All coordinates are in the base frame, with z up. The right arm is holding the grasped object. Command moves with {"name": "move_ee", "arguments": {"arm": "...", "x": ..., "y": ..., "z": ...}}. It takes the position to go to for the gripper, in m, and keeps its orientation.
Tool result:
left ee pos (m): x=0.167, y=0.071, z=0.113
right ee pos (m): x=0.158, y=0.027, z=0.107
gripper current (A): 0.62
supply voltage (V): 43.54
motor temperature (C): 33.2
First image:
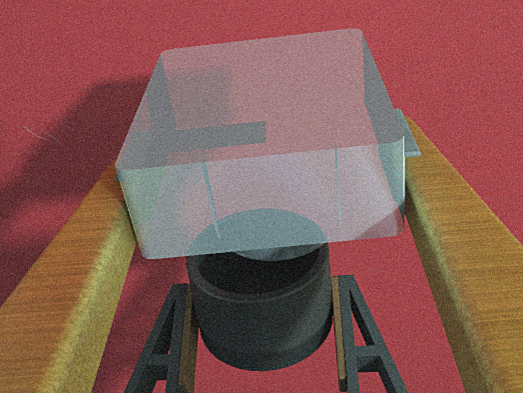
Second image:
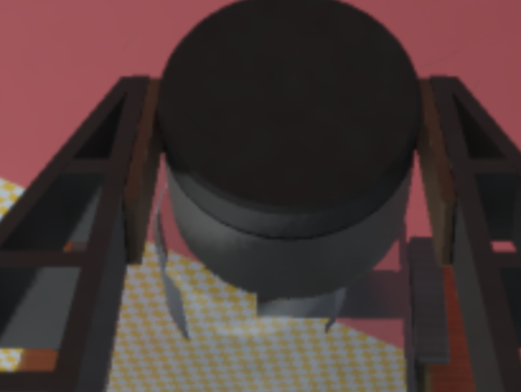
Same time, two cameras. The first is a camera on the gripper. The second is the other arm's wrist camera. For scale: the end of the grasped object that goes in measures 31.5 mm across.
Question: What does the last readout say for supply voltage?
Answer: 43.54 V
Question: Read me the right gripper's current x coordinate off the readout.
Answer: 0.158 m
